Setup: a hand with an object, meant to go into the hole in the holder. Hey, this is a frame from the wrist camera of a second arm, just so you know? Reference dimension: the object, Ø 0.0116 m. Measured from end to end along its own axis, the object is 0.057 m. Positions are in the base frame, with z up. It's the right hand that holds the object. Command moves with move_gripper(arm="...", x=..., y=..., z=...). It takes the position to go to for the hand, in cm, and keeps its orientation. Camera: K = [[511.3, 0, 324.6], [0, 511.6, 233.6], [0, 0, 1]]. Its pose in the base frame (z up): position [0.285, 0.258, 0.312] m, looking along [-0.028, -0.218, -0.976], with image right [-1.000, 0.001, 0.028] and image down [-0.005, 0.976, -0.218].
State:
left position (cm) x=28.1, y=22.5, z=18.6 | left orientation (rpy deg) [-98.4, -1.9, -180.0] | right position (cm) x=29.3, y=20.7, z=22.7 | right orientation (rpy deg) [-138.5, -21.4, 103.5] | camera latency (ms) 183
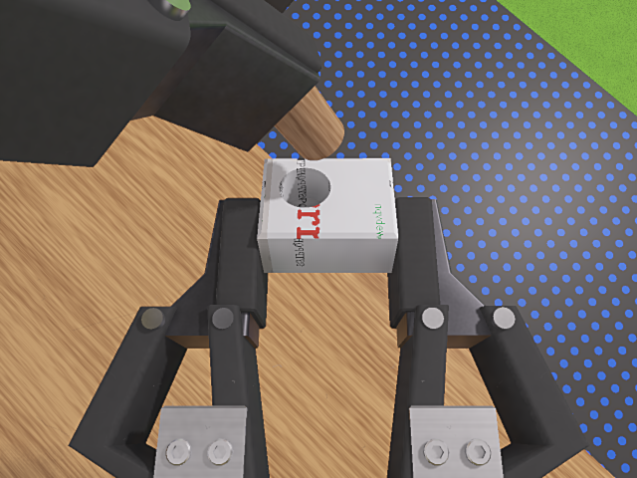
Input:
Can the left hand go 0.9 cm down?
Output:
move_gripper(arm="left", x=28.1, y=22.5, z=17.7)

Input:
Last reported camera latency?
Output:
183 ms
